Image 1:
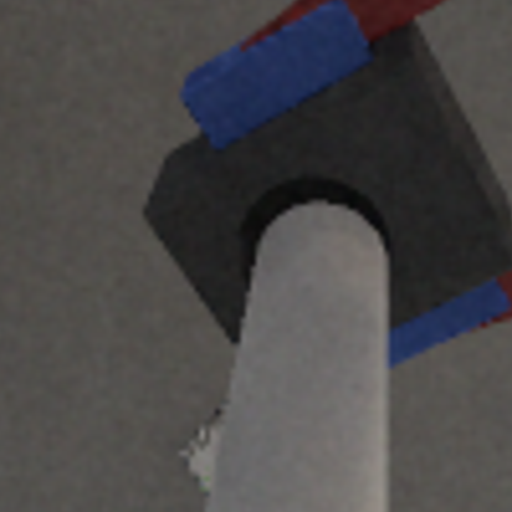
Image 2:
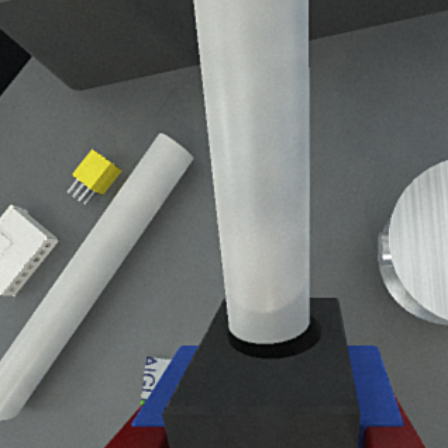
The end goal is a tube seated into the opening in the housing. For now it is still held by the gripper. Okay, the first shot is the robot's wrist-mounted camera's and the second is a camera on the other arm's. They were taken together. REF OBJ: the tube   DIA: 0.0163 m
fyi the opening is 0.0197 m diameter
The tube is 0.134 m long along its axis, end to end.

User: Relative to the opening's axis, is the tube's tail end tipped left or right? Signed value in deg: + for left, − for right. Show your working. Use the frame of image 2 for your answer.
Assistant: Tip at (269, 321)
50 mm back along its center line: (253, 25)
If it were straight, that would be at (254, 25)
The difference has a component of 1.0 px left
At about 6.86 px/mm, that's 1.0 / 6.86 = 0.1 mm
Its tail end leans asin(0.1 / 50) = 0° that way
=> 0
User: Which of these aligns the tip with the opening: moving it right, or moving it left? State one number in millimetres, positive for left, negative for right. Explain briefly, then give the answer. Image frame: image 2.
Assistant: Tip at (269, 321), opening at (275, 330)
Gap along the axis ≈ 2.6 mm
Pushed straight in, it lands at (270, 332)
Its miss has a component of 5.2 px left
Scale that way ≈ 4.83 px/mm
Offset = 5.2 / 4.83 = 1.1 mm
=> -1.1
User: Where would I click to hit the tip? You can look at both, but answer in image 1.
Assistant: (321, 264)
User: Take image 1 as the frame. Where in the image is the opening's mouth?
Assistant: (314, 251)
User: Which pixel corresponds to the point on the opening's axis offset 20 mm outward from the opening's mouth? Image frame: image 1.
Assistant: (305, 324)
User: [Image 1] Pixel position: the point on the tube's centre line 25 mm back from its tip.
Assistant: (311, 362)
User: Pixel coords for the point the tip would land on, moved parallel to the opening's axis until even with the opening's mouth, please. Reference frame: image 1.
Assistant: (322, 256)
